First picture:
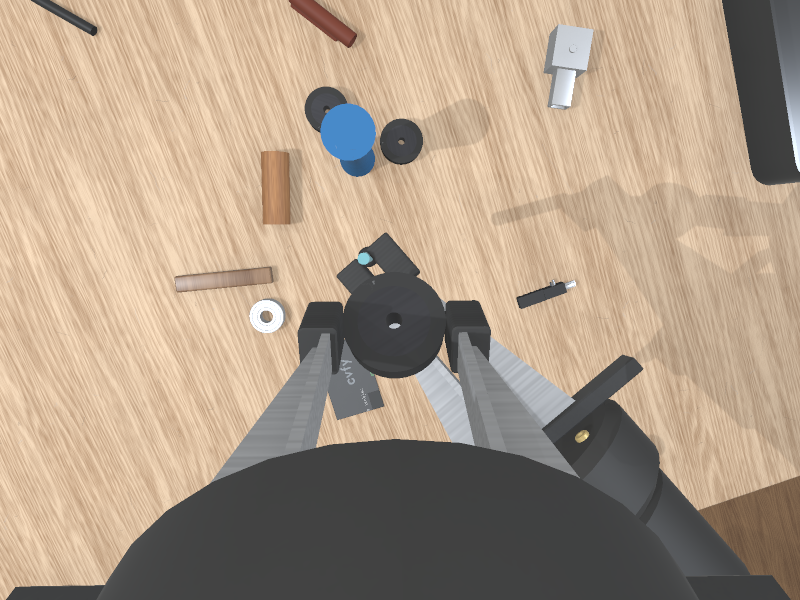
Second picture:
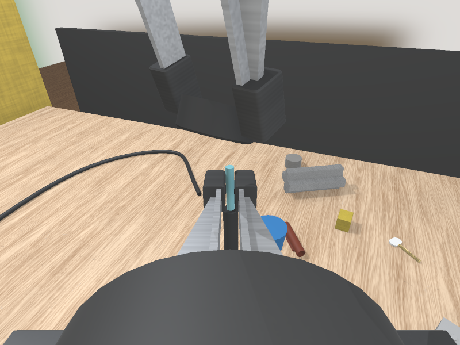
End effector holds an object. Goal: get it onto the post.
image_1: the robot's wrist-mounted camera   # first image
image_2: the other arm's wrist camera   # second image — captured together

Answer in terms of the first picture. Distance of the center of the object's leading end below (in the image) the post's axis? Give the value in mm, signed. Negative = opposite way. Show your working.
Leading end at x=395, y=330, post at x=363, y=258
Gap along the axis ≈ 28.4 mm
Pushed straight on, it lands at x=396, y=318
Its miss has a component of 59.4 px toward the bottom of the picture
Scale that way ≈ 2.69 px/mm
Offset = 59.4 / 2.69 = 22.1 mm
Final answer: +22.1
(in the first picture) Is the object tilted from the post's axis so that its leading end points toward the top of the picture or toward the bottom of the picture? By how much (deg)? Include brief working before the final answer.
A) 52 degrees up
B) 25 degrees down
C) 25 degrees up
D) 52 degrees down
Leading end at x=395, y=330
10 mm back along its center line: x=394, y=322
If it were straight, that would be at x=395, y=336
The difference has a component of 13.7 px toward the top of the picture
At about 3.3 px/mm, that's 13.7 / 3.3 = 4.2 mm
Its rear end leans asin(4.2 / 10) = 25° that way, so its leading end points toward the bottom of the picture
Final answer: B
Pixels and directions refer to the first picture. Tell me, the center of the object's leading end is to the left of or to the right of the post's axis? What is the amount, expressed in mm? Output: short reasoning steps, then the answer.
Leading end at x=395, y=330, post at x=363, y=258
Gap along the axis ≈ 28.4 mm
Pushed straight on, it lands at x=396, y=318
Its miss has a component of 32.5 px to the right
Scale that way ≈ 2.7 px/mm
Offset = 32.5 / 2.7 = 12.0 mm
Final answer: Right, 12.0 mm
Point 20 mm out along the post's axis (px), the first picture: x=359, y=260
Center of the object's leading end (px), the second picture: x=214, y=134
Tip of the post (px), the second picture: x=229, y=166
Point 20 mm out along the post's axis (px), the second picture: x=228, y=130
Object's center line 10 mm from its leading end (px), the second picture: x=220, y=109
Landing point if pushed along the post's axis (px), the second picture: x=217, y=194
